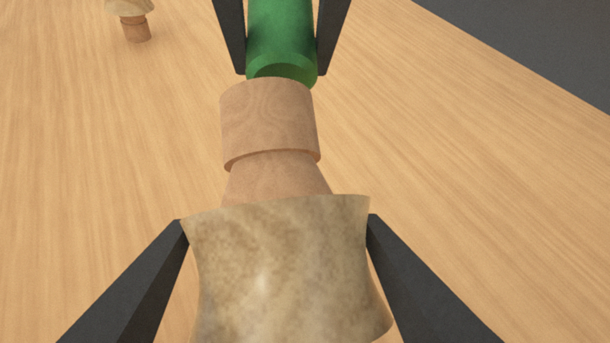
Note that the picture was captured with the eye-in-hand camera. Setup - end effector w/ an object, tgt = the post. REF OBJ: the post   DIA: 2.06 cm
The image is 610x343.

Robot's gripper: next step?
Tilt the object's back end 6 deg left and 8 deg towards the camera, pivoting on its leading end. Shift the object 4.4 mm right and 1.4 mm away from the camera. Then guide it straight on.
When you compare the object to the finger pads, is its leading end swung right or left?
left
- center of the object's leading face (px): (266, 101)
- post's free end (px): (282, 83)
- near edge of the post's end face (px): (282, 62)
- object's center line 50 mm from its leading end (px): (288, 297)
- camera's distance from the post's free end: 9.0 cm
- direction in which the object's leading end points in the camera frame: [-0.13, -0.97, 0.22]
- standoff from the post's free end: 7.2 mm
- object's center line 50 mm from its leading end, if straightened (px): (266, 302)
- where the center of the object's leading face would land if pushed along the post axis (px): (266, 79)
